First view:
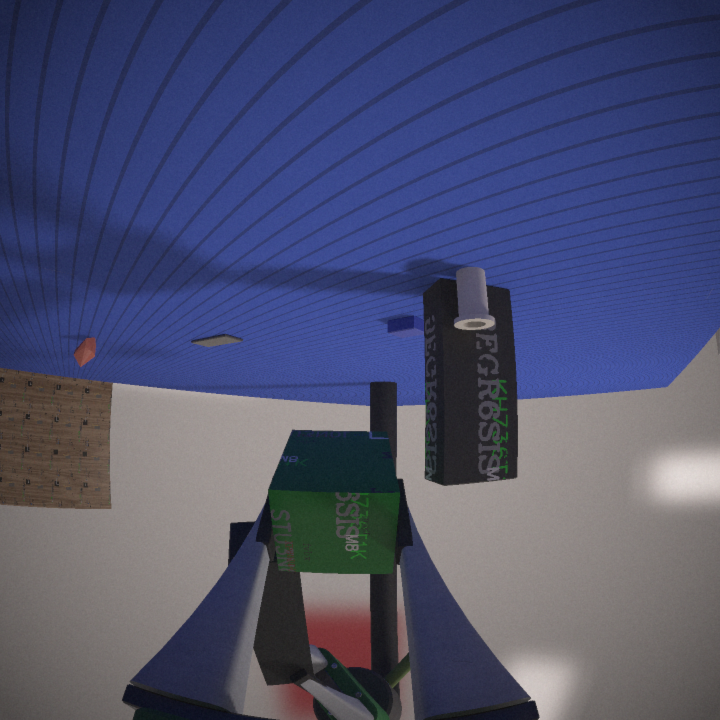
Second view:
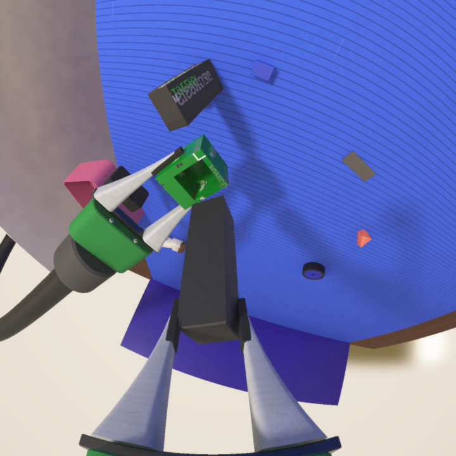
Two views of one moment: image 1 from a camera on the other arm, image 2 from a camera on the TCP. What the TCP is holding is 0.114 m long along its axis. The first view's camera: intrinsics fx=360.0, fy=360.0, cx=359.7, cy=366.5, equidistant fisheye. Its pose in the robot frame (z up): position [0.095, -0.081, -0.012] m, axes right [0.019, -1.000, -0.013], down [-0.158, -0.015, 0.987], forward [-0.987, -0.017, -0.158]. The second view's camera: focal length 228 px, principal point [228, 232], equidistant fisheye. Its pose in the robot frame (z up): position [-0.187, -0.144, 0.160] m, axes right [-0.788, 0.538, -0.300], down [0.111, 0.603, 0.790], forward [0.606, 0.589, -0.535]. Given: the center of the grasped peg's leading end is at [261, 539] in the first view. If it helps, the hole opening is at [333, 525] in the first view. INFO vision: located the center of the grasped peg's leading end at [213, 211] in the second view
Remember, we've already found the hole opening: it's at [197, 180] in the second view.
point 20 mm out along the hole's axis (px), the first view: [334, 558]
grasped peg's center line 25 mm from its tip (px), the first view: [268, 577]
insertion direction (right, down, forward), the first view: [0.02, -0.97, -0.23]
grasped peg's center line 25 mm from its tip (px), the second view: [212, 230]
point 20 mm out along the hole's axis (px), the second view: [195, 193]
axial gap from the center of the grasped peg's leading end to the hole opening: 6 mm
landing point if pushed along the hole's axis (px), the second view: [213, 207]
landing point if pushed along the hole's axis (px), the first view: [259, 529]
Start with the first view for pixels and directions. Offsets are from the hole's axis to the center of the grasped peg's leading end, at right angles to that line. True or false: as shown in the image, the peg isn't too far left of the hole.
False
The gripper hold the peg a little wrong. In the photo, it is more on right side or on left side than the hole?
Left side
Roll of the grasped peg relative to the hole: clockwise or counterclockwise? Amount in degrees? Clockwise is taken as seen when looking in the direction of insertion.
14° clockwise
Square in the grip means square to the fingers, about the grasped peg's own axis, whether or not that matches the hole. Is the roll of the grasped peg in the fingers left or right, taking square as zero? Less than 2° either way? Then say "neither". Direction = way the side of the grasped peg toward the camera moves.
left
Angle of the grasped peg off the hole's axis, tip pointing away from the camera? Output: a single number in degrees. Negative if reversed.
0
